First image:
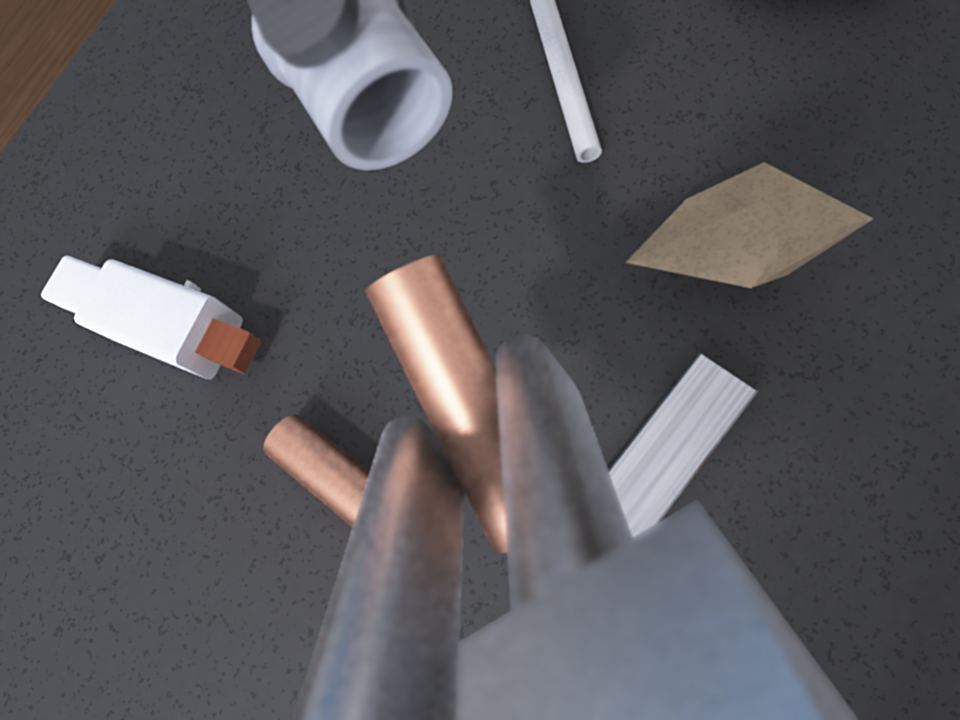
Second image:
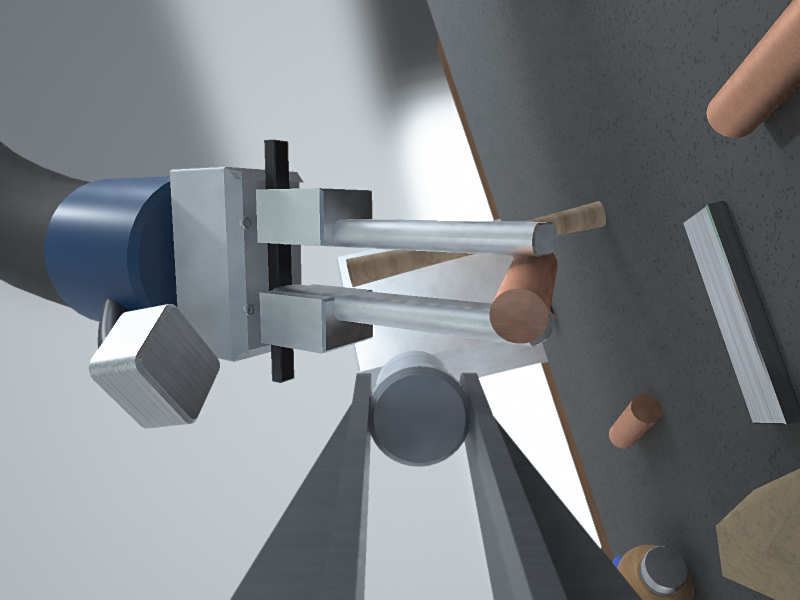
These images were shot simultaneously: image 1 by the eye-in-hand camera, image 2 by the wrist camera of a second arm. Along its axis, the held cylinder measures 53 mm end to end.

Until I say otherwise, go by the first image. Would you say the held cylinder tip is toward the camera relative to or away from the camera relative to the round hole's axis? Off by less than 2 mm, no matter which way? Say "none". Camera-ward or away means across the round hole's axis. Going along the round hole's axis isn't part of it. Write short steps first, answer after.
The first image: tip at (403, 273), round hole at (392, 117)
The second image: tip at (518, 316), round hole at (414, 388)
Let g be the gap along the axis, d the offset away from the first image's camera, and s the offset to the right in the first image
s ≈ -12.4 mm
In the first image it looks 22.8 mm out along the axis: 0.77 g + 0.63 d + 0.05 s = 22.8
In the second image it looks 30.0 mm across the axis (right is positive): 1.0 d + 0.02 s = 30.0
Solving: g = 5.7 mm, d = 30.2 mm
Answer: away
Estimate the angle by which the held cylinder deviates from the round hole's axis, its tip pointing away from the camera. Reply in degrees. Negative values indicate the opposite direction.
-20
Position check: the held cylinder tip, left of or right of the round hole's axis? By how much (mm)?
left, 12.4 mm
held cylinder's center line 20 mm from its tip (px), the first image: (451, 370)
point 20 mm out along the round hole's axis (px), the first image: (462, 219)
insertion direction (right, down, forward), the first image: [-0.51, -0.80, 0.32]
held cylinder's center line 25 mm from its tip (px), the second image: (527, 289)
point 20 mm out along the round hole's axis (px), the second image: (411, 369)
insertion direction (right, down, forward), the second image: [0.02, 0.13, -0.99]
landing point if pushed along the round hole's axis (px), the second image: (523, 320)
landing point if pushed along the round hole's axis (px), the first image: (389, 251)
